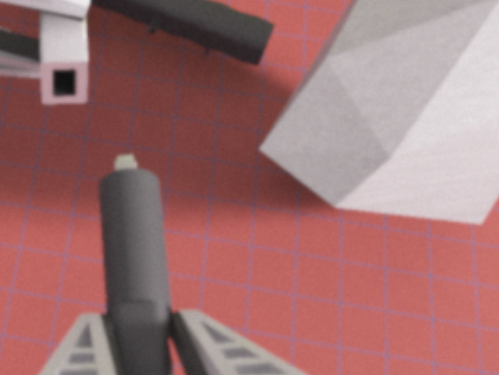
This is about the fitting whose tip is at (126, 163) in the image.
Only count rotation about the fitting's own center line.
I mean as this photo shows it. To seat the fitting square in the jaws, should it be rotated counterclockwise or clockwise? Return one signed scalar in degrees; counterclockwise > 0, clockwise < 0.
-11
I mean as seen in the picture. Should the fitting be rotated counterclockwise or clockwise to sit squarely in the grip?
Clockwise
